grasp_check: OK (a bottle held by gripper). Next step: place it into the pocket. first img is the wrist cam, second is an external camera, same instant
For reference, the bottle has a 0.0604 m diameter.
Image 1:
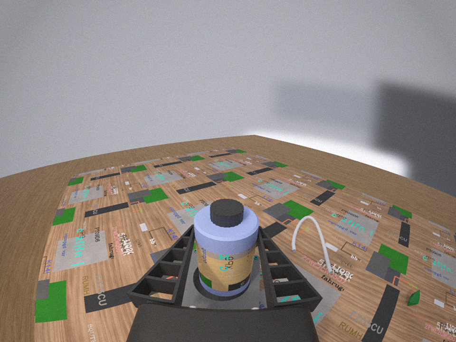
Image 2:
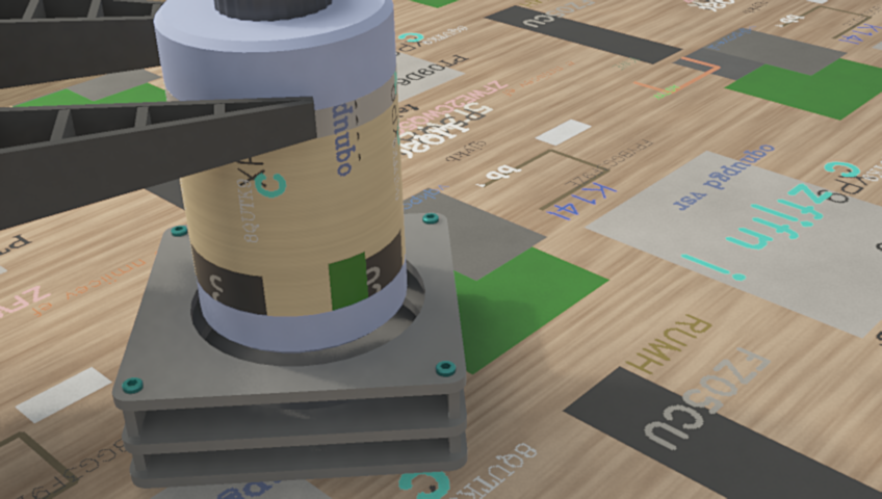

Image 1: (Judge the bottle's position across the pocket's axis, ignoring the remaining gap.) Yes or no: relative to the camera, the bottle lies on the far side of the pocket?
No
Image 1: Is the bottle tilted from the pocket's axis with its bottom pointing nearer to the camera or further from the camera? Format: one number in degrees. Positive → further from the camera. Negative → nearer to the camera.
0
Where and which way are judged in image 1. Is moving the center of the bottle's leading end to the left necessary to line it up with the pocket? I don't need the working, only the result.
Yes
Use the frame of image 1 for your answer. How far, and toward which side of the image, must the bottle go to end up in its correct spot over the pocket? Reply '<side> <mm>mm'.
left 3.7mm
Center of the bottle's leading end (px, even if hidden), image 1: (224, 276)
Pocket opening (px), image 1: (221, 277)
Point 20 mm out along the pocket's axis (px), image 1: (221, 267)
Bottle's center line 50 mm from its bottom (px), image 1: (225, 248)
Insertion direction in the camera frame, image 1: [-0.02, 0.94, 0.34]
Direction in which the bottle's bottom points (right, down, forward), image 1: [-0.03, 0.94, 0.34]
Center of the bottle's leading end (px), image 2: (305, 296)
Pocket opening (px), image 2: (308, 296)
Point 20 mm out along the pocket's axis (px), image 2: (302, 238)
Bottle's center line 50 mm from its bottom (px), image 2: (289, 142)
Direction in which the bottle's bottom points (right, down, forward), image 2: [0.02, 0.86, 0.52]
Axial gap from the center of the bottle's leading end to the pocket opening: 2.5 mm
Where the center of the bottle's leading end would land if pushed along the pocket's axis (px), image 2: (306, 303)
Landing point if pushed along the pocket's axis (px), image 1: (224, 278)
